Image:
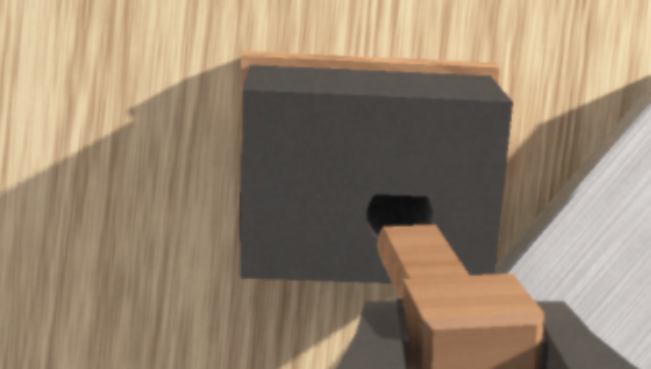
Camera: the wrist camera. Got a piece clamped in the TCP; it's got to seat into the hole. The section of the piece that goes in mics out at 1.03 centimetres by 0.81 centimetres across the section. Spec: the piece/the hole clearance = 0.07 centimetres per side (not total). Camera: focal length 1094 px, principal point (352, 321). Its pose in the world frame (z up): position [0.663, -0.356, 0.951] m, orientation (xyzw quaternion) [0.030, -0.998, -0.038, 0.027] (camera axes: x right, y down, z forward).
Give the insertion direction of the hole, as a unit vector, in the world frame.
[0.01, -0.31, -0.95]

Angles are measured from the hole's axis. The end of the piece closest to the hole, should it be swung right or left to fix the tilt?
It should be swung right.

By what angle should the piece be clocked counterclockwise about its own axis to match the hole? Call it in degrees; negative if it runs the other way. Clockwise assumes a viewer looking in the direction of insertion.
-3

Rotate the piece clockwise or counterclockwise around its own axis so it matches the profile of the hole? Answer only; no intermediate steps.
clockwise

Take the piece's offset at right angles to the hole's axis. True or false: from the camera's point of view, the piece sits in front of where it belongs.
True

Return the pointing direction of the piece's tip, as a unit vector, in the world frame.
[0.10, -0.30, -0.95]

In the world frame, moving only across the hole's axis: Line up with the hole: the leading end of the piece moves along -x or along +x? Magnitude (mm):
0 mm

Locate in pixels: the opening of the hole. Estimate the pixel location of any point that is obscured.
(399, 215)

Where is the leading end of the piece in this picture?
(409, 243)

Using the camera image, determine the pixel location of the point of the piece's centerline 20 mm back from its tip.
(433, 287)

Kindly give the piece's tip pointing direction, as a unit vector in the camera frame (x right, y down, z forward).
[-0.13, -0.38, 0.92]

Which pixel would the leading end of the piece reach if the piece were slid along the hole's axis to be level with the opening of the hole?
(400, 210)

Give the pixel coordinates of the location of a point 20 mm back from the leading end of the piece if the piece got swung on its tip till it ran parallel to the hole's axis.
(420, 288)
